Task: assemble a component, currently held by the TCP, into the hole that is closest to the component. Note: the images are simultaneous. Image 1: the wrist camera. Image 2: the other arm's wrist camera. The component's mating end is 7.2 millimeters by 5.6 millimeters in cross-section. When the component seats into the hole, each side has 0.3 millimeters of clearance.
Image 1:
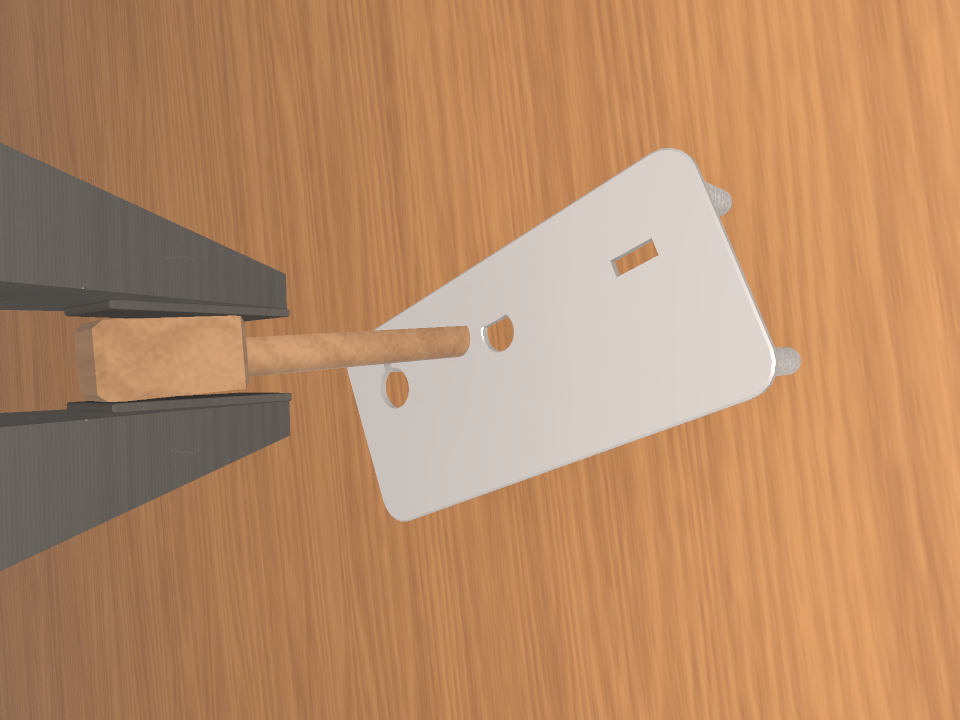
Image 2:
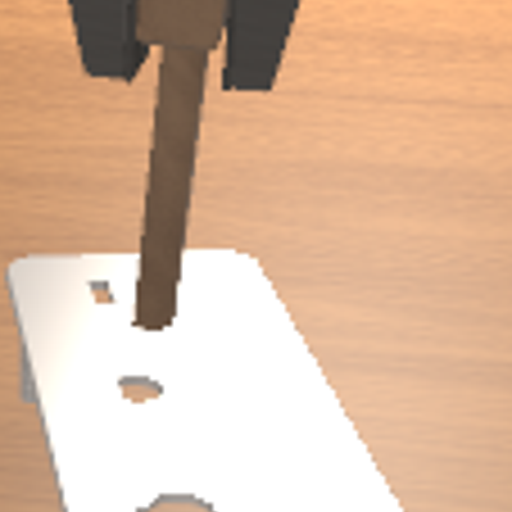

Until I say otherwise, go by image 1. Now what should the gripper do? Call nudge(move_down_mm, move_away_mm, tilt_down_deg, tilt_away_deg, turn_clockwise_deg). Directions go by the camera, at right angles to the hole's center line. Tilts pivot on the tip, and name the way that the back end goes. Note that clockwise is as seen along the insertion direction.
nudge(-1.1, 0.0, -3, -8, -20)
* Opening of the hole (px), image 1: [497, 332]
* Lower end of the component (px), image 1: [457, 337]
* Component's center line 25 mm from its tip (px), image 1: [339, 345]
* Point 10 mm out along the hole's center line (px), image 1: [464, 331]
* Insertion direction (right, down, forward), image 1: [0.64, -0.02, 0.77]
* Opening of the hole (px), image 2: [136, 388]
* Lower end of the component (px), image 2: [150, 316]
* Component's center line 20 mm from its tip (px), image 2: [164, 192]
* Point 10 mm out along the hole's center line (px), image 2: [141, 327]
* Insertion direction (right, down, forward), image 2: [-0.02, 0.84, 0.54]
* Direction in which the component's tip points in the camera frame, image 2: [-0.03, 0.75, 0.66]
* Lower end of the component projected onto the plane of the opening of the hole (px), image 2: [144, 389]
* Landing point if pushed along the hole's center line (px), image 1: [497, 337]
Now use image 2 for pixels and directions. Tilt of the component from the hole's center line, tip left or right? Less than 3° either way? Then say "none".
none
